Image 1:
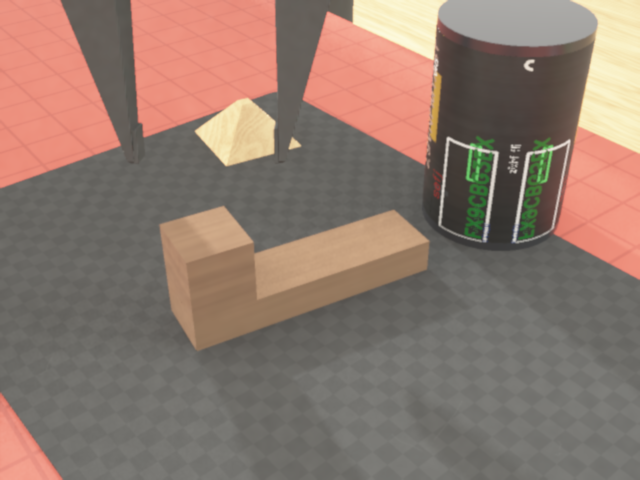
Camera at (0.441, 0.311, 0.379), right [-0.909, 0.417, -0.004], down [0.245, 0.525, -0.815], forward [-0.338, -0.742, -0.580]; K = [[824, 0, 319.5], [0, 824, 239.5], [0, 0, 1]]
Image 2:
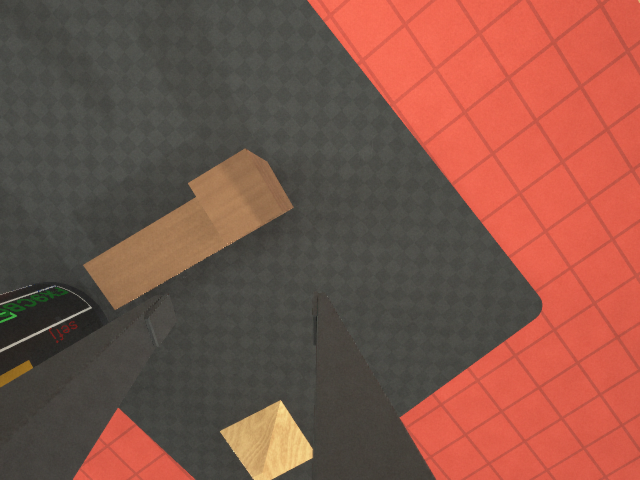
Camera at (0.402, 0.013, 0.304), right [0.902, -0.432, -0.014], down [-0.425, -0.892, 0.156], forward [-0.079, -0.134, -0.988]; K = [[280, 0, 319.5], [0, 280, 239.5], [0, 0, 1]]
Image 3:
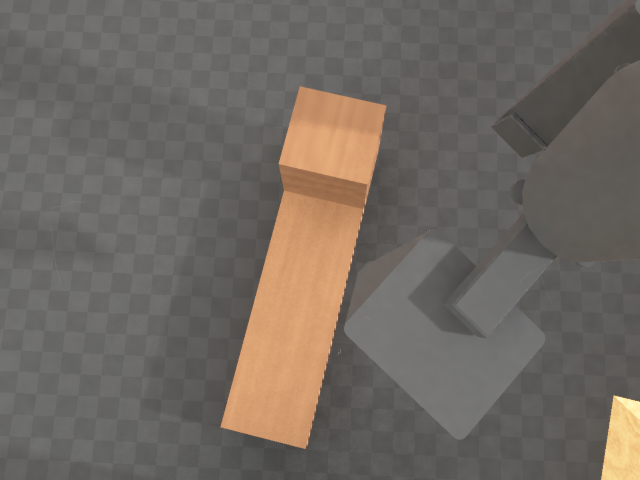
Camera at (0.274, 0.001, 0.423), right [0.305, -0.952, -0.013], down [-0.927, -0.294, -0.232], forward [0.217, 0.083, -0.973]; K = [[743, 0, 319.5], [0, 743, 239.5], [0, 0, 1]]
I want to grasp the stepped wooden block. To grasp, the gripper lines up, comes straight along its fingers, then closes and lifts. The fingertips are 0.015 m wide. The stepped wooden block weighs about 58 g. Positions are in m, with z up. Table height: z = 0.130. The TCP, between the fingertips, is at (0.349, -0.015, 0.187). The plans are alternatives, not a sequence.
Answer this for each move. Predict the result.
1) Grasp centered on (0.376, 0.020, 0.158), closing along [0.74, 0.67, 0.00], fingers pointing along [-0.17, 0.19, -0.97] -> It slips out as the fingers close.
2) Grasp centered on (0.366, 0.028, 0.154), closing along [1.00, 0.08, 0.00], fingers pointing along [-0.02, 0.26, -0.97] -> It's held firmly, and lifts cleanly.
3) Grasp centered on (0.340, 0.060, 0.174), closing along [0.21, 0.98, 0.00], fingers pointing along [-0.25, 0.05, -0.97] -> The fingers miss it, and close on air.
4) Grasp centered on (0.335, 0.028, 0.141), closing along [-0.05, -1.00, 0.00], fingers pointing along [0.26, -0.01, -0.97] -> It's held firmly, and lifts cleanly.
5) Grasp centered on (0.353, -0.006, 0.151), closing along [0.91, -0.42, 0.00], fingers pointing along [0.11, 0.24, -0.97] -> The fingers miss it, and close on air.
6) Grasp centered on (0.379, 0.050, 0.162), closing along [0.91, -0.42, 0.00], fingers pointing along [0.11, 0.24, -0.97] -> It slips out as the fingers close.
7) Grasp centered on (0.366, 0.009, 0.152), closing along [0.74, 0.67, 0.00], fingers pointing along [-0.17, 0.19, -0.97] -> It slips out as the fingers close.
